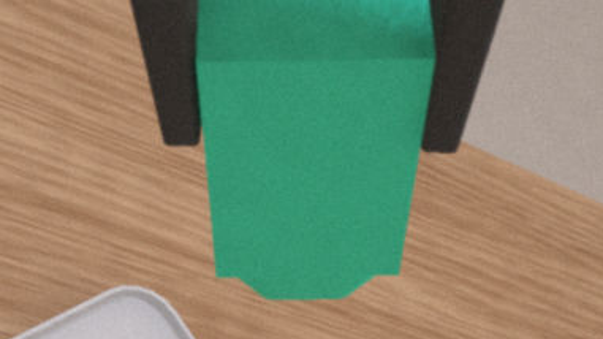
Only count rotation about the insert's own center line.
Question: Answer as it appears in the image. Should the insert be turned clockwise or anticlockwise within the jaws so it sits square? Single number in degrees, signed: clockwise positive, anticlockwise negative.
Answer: 3

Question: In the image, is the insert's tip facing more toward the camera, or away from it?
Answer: Away

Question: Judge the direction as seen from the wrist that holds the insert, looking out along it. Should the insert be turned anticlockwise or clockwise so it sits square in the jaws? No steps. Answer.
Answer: Clockwise

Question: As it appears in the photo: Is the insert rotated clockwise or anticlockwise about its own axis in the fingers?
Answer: Anticlockwise
